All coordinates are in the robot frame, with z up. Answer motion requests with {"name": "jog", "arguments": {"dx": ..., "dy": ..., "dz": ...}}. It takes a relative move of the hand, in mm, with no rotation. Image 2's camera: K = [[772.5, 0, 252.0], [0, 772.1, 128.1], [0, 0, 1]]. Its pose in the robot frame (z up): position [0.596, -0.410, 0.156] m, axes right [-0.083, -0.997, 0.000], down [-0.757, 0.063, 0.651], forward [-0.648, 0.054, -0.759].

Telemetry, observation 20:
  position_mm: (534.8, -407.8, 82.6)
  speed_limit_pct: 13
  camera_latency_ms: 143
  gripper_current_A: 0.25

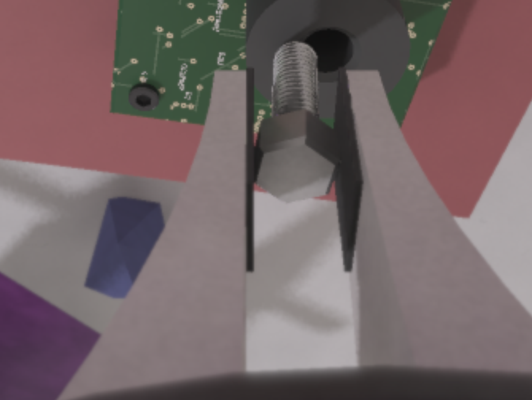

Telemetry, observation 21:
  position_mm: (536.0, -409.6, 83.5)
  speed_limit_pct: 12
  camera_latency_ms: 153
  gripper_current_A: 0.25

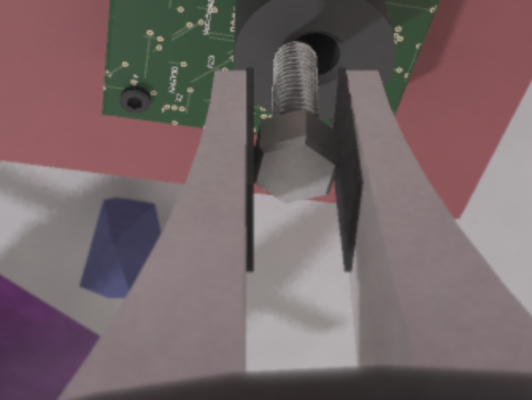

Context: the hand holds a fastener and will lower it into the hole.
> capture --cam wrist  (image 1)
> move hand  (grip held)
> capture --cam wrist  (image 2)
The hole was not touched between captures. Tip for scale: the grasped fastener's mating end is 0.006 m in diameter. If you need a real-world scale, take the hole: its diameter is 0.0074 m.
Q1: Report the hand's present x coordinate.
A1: 536.0
